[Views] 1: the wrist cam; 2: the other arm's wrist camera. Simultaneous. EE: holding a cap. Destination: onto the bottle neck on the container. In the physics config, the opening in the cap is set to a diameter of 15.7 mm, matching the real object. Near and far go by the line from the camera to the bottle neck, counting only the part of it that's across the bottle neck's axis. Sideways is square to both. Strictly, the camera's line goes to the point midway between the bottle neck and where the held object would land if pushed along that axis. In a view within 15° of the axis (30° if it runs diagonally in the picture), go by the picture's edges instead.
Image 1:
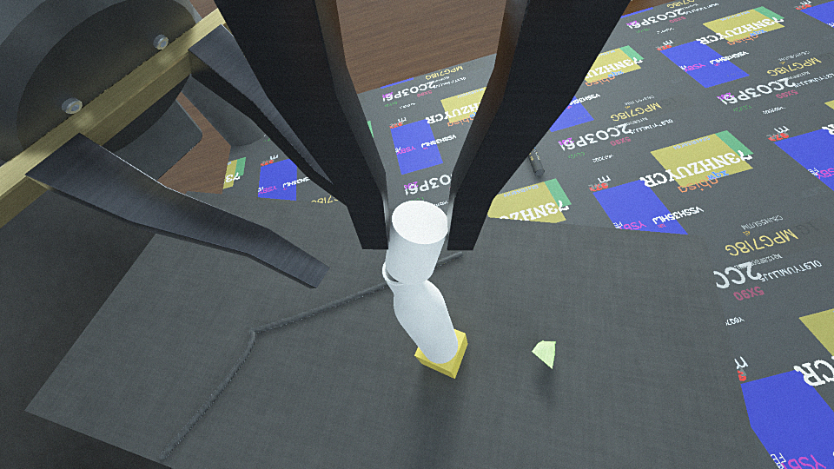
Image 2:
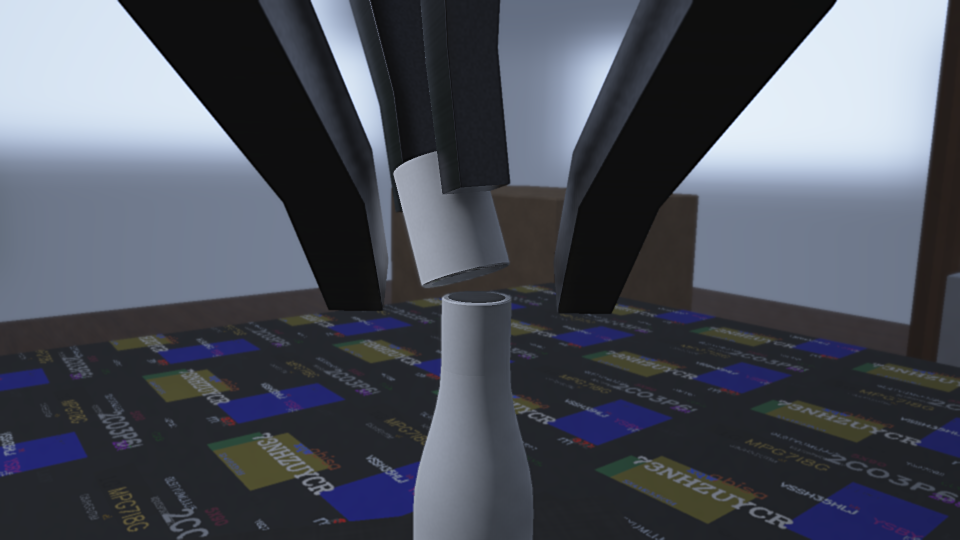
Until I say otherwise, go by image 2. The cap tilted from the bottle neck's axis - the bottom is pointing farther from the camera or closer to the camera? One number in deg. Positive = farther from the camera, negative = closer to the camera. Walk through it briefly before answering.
If it were straight, the cap would be seen about 81° from end-on
It's seen about 96° from end-on
Its upper end leans 96 - 81 = 15° farther from the camera, so its bottom points closer to the camera
Final answer: -15
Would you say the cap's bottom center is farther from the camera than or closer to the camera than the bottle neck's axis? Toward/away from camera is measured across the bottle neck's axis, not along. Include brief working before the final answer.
Image 2: bottom at (466, 276), bottle neck at (476, 297)
Image 1: bottom at (409, 263), bottle neck at (399, 268)
Let g be the gap along the axis, d the offset away from image 2's camera, and s the offset to the right in image 2
s ≈ -2.4 mm
In image 2 it looks 4.6 mm out along the axis: 0.98 g + 0.19 d = 4.6
In image 1 it looks -0.3 mm out along the axis: 0.49 g - 0.7 d - 0.52 s = -0.3
Solving: g = 3.8 mm, d = 4.8 mm
Final answer: farther
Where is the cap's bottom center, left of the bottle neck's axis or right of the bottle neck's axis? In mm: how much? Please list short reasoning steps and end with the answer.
Bottom at (466, 276), bottle neck at (476, 297)
Gap along the axis ≈ 3.7 mm
Pushed straight on, it lands at (466, 292)
Its miss has a component of 10.8 px left
Scale that way ≈ 4.54 px/mm
Offset = 10.8 / 4.54 = 2.4 mm
Final answer: 2.4 mm left
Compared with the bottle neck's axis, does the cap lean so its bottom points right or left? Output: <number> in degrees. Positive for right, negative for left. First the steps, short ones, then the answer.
Bottom at (466, 276)
20 mm back along its center line: (444, 191)
If it were straight, that would be at (467, 185)
The difference has a component of 24.0 px left
At about 4.5 px/mm, that's 24.0 / 4.5 = 5.3 mm
Its upper end leans asin(5.3 / 20) = 15° that way, so its bottom points right
Final answer: 15
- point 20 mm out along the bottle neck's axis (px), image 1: (386, 245)
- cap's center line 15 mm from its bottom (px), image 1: (415, 241)
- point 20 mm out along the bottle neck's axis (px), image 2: (478, 204)
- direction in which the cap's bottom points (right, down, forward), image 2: [0.25, 0.96, -0.10]
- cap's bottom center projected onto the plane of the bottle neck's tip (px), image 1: (411, 267)
